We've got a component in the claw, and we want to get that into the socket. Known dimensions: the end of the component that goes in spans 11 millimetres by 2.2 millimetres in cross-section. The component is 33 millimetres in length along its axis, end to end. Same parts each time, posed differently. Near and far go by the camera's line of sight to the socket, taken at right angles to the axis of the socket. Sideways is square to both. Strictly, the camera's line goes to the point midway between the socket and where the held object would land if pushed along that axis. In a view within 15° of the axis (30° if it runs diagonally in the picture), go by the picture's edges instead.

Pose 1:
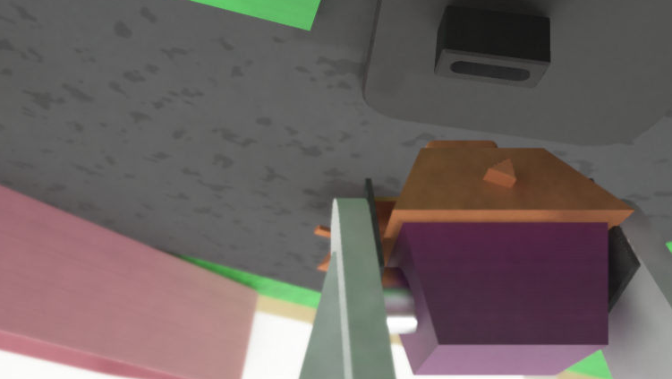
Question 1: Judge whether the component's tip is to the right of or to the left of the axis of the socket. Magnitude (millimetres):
Left, 3.7 mm

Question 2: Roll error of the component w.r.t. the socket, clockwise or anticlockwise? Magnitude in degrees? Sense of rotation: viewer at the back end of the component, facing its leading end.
Clockwise, 0.6°

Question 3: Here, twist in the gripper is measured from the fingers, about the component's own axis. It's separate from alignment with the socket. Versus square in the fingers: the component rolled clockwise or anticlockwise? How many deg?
0.0°

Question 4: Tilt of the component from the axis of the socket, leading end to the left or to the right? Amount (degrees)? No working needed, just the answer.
Left, 11.4°
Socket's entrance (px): (489, 71)

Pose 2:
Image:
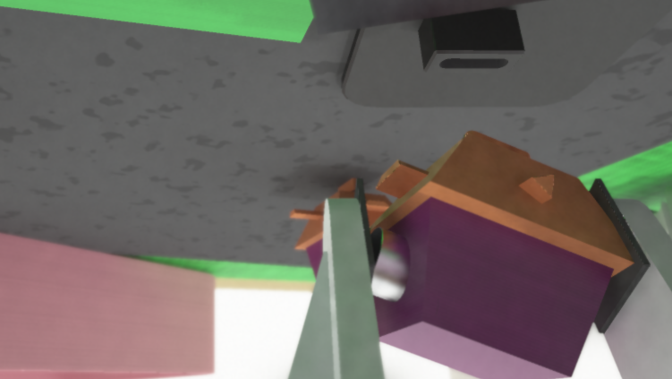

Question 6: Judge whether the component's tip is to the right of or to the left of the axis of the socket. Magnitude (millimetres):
Right, 1.3 mm

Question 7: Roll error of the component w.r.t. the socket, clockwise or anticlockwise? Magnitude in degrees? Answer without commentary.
Clockwise, 9.1°

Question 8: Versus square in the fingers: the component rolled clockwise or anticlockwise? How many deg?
Clockwise, 14.0°

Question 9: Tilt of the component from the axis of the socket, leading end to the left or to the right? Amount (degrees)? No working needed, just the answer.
Right, 15.4°
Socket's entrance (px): (473, 63)
